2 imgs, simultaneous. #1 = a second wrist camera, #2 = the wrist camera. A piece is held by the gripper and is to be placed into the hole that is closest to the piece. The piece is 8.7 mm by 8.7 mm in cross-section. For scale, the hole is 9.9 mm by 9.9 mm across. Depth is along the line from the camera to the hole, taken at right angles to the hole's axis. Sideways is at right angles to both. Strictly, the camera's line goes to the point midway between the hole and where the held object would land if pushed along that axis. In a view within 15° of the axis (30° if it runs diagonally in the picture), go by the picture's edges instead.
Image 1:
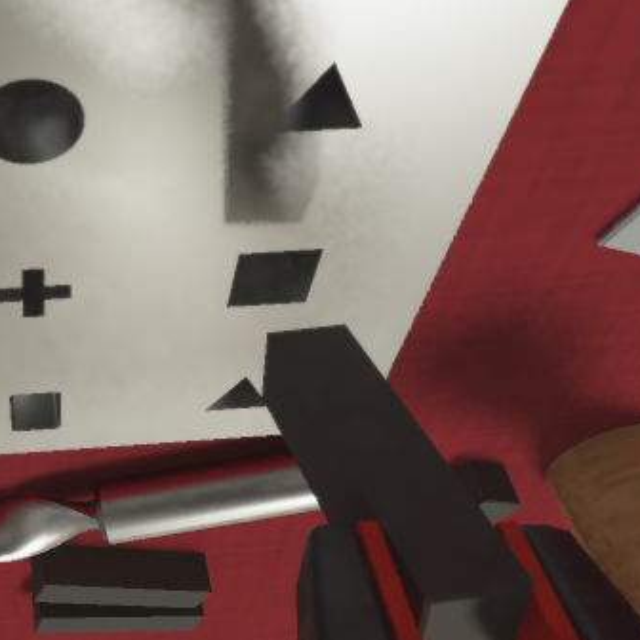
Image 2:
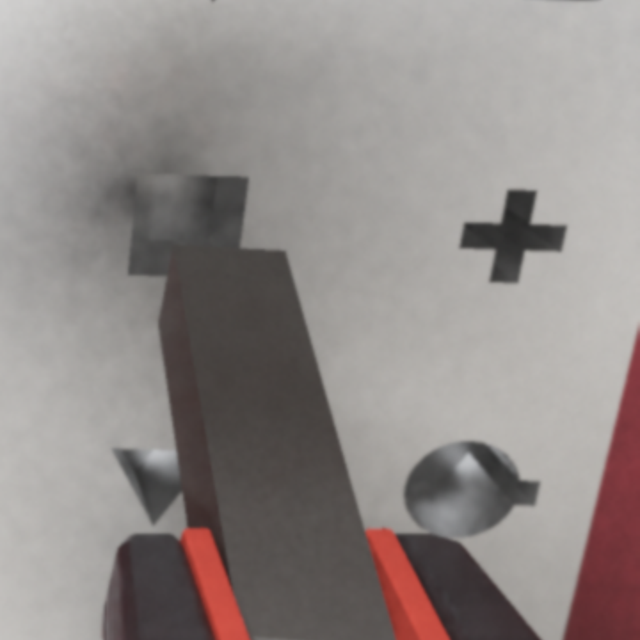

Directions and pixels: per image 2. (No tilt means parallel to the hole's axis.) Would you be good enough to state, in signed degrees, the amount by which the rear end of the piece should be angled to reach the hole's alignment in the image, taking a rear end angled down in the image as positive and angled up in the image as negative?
-19.2°
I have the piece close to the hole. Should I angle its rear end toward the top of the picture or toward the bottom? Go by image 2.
Top
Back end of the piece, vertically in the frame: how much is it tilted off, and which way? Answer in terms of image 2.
19.2°, down
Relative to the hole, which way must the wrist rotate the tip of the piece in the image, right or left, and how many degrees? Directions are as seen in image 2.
Left, 3.3 degrees
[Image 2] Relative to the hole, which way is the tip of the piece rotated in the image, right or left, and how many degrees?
Right, 3.3 degrees
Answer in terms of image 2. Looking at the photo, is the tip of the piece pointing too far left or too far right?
It's pointing too far right.
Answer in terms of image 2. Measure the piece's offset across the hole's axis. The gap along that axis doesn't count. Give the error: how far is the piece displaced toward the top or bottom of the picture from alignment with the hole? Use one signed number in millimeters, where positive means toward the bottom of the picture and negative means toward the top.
+0.9 mm
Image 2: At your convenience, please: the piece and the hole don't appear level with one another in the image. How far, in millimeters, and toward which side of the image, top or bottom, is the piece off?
Toward the bottom, 0.9 mm
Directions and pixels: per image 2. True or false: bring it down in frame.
False
